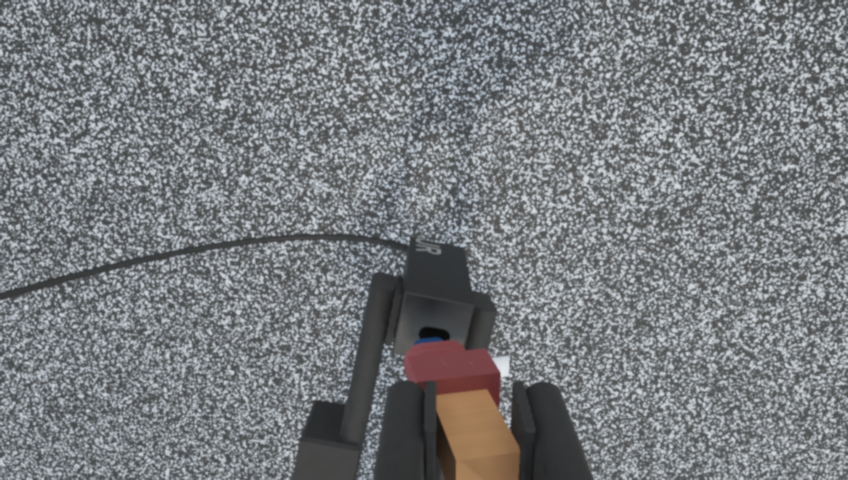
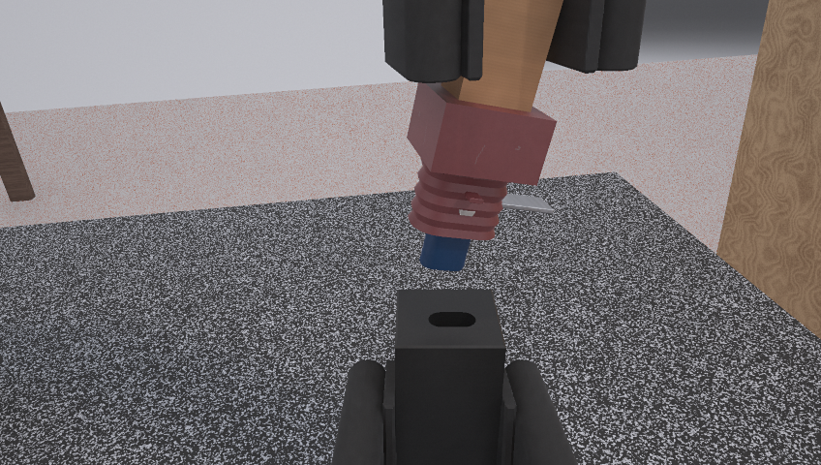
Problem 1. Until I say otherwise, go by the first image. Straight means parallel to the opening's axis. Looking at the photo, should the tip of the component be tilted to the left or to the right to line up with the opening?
To the right.

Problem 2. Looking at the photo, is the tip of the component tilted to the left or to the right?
To the left.

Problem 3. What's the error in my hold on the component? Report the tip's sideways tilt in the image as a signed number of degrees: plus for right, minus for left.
-12°

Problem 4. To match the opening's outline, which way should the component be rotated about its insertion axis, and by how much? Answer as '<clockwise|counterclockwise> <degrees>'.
clockwise 12

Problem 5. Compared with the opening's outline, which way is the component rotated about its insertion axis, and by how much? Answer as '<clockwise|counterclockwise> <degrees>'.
counterclockwise 12

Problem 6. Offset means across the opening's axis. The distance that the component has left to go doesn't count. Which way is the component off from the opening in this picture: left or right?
left

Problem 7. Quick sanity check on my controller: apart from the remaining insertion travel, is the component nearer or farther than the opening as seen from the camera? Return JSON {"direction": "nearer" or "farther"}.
{"direction": "nearer"}

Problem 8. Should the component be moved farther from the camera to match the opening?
Yes
